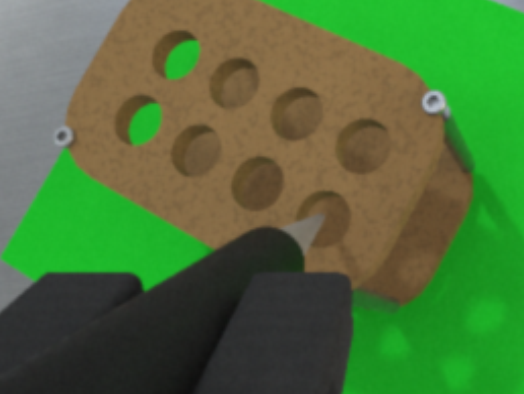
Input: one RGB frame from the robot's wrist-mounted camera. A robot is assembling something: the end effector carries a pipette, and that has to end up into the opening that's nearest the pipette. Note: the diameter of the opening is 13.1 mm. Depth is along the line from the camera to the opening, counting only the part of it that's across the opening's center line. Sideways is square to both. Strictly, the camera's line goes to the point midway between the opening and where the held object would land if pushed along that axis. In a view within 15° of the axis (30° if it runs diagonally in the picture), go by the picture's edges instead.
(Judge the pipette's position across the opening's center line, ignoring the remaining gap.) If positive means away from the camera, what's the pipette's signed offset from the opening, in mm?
-1.0 mm

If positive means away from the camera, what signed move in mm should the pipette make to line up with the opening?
+1.0 mm

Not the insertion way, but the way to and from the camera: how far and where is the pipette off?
1.0 mm too close to the camera

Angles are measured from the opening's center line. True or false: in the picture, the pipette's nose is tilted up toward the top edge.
True

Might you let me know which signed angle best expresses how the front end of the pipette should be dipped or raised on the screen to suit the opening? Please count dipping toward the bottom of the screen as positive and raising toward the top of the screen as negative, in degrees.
+11.2°

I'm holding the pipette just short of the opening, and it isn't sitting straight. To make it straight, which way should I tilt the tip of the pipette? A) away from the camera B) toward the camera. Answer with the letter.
B

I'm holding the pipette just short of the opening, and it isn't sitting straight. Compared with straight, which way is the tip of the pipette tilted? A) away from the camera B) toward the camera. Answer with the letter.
A
